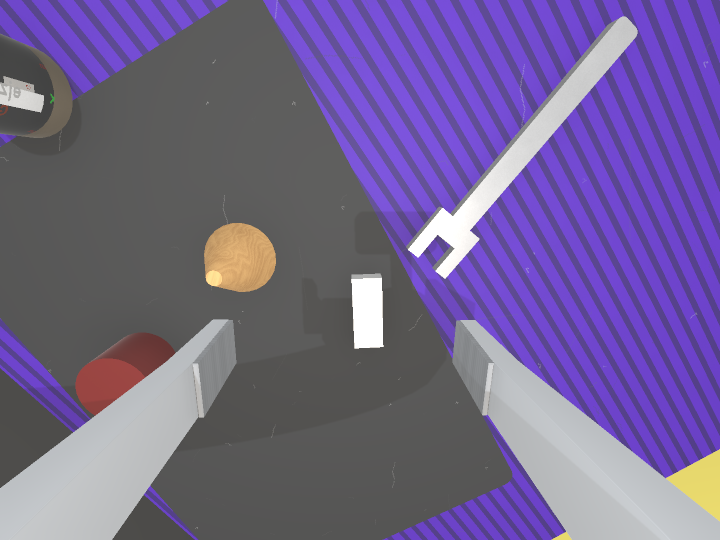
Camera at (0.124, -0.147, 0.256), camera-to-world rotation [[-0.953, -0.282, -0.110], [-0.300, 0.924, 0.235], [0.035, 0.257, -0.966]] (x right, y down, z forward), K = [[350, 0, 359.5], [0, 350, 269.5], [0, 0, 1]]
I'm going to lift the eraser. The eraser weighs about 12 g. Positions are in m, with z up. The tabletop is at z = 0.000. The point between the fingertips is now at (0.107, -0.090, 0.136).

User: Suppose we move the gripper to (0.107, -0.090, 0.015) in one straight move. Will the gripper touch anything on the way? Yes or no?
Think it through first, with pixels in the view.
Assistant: Path of the gripper's tip: (345, 341) to (346, 263)
Height above the table: 0.136 m to 0.015 m
Nothing is in the way.
Answer: No
